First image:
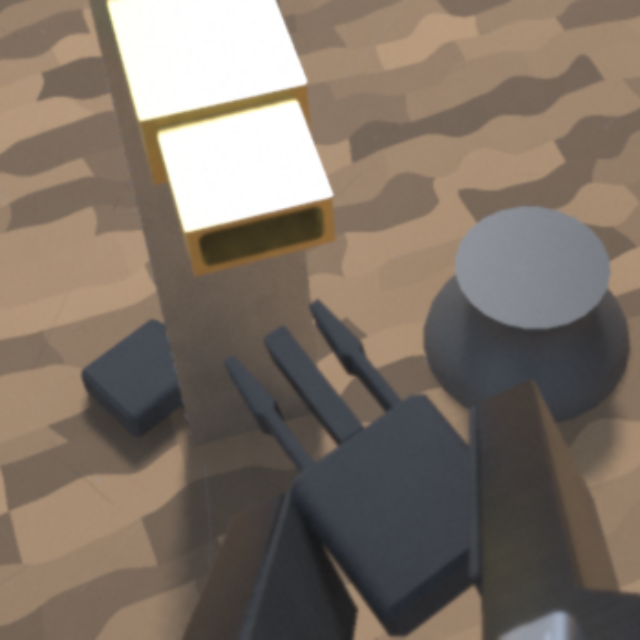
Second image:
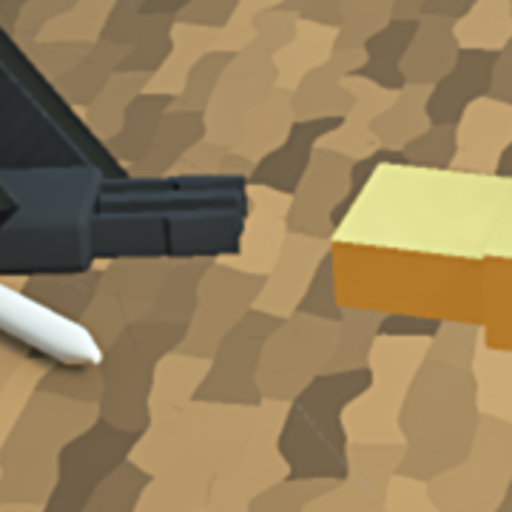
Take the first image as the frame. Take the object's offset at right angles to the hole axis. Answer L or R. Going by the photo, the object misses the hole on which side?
L

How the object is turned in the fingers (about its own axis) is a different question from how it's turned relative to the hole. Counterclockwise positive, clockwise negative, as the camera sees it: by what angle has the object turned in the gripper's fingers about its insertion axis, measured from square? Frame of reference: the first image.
-14°

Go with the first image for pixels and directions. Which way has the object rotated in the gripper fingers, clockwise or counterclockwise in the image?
Clockwise

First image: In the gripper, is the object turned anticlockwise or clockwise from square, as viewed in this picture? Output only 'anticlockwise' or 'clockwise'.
clockwise

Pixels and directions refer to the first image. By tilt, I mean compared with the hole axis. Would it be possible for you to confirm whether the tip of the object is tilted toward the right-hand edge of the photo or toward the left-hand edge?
It is tilted toward the left-hand edge.

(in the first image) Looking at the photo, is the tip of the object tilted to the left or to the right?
To the left.

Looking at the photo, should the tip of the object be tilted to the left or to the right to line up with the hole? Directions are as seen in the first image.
To the right.

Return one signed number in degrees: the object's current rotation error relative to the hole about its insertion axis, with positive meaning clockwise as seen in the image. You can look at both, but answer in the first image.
-9

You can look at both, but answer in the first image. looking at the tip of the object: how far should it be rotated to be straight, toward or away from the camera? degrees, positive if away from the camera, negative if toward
+2°
